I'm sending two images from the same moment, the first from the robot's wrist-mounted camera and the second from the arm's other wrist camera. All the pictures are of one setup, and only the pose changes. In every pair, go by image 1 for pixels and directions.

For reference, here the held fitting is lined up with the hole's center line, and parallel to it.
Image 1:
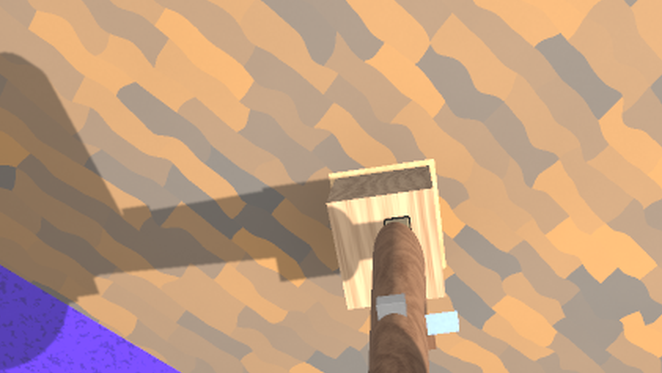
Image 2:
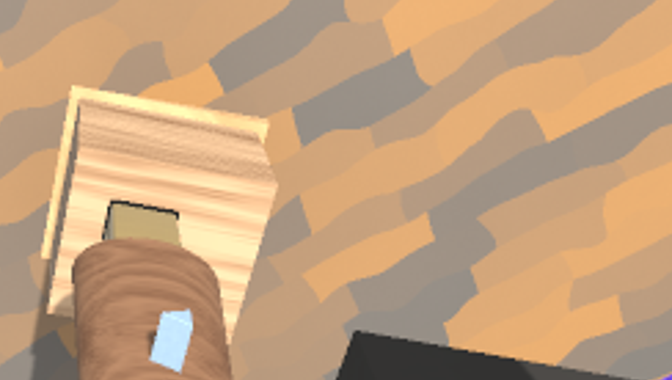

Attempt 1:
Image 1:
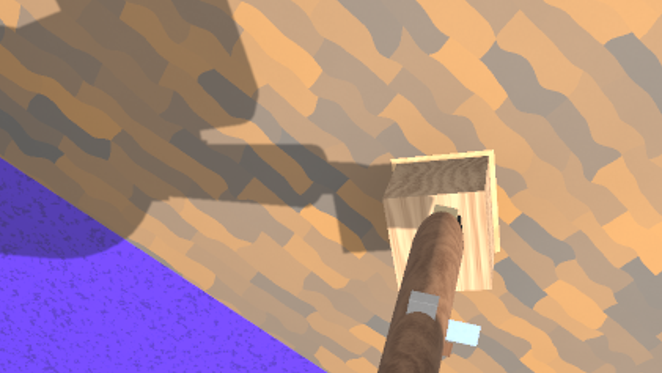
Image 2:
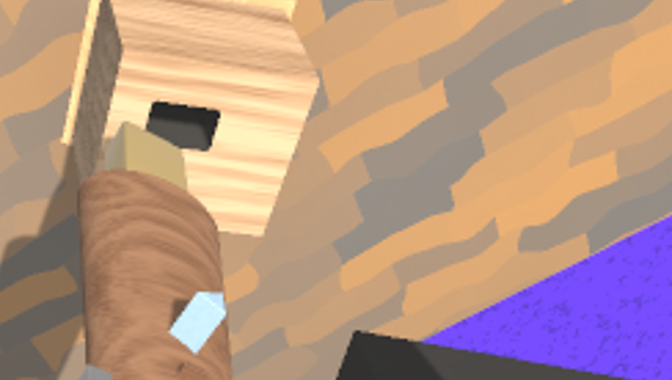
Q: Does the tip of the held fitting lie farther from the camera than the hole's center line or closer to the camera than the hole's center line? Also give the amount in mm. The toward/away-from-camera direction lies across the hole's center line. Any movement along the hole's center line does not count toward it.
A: closer, 7.6 mm
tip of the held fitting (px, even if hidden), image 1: (443, 224)

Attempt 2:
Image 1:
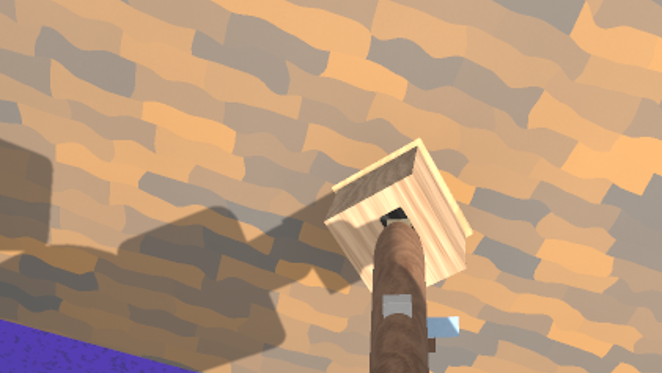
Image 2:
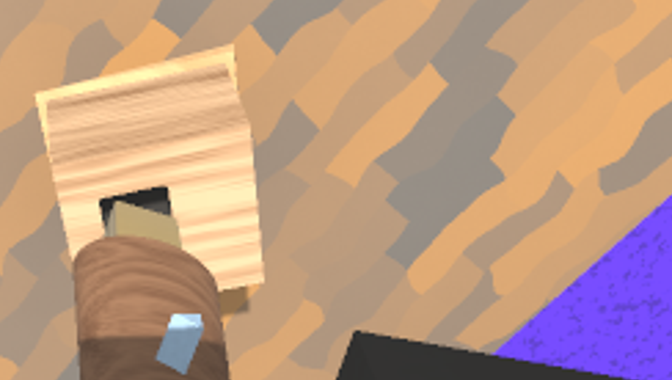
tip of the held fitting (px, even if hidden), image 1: (399, 237)

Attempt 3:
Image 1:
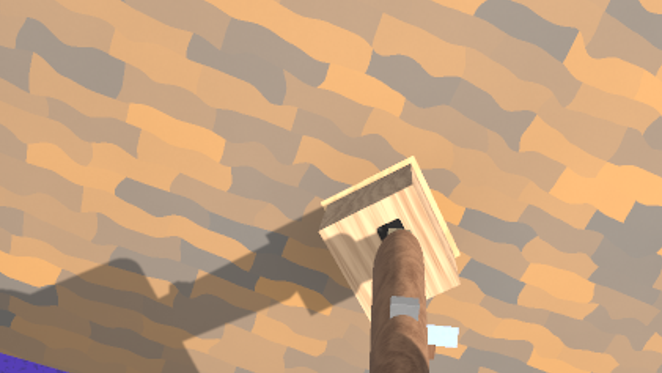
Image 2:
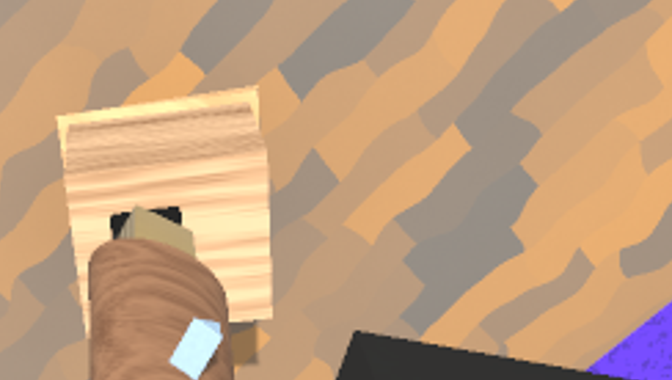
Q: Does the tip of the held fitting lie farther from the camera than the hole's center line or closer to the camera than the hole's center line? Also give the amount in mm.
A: farther, 1.4 mm
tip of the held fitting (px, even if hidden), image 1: (398, 246)
